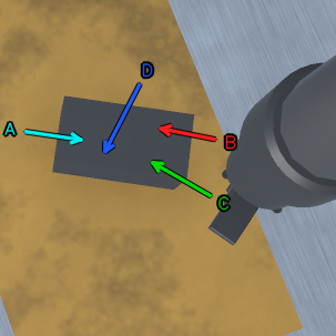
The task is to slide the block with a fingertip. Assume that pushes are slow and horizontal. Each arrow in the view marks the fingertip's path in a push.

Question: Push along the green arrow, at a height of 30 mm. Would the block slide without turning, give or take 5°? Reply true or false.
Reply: true
